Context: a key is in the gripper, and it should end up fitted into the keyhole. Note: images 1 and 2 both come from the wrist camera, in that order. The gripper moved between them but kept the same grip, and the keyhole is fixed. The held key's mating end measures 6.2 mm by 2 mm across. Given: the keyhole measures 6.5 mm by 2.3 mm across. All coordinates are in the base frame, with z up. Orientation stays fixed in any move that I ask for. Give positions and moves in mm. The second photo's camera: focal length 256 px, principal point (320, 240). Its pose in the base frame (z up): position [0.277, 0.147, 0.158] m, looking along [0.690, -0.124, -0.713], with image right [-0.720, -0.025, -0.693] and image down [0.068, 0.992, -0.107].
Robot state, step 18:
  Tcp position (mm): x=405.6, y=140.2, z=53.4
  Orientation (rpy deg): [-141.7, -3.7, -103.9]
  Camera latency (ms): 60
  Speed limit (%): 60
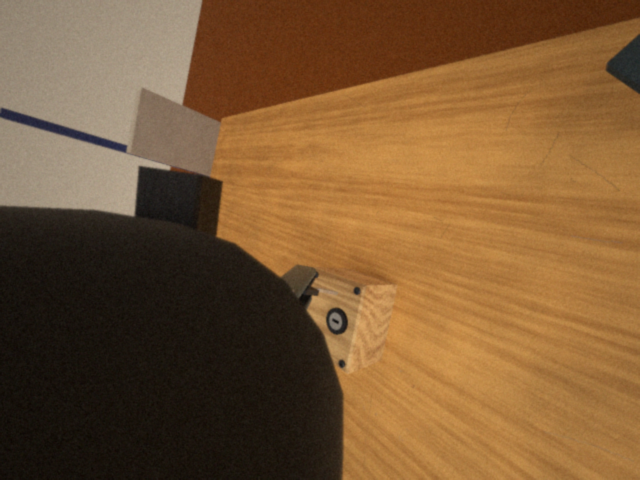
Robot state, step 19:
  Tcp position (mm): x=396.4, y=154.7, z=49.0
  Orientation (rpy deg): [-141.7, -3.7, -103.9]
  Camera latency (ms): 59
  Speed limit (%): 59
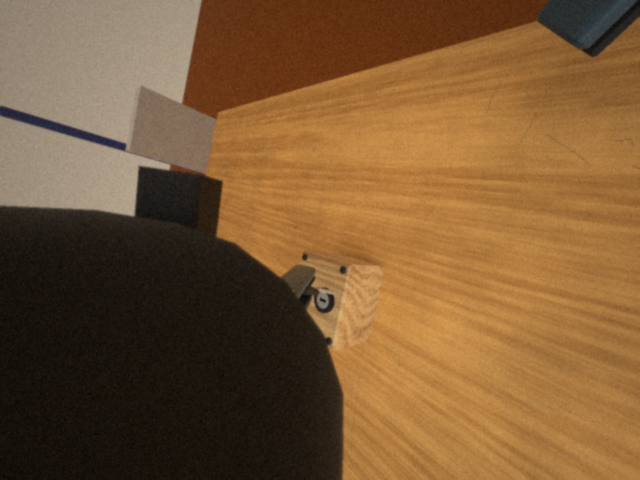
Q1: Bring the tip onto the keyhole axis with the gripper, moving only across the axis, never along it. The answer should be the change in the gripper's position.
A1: x=16.3, y=6.5, z=0.0
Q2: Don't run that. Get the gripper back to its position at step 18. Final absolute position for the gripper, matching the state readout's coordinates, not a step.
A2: x=405.6, y=140.2, z=53.4
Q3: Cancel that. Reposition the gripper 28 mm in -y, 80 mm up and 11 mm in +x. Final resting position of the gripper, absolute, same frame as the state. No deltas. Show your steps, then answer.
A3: Now at x=396.4, y=154.7, z=49.0
Move by x=11.0, y=-28.0, z=80.0
x: 396.4 + 11.0 = 407.4
y: 154.7 - 28.0 = 126.7
z: 49.0 + 80.0 = 129.0
Answer: x=407.4, y=126.7, z=129.0
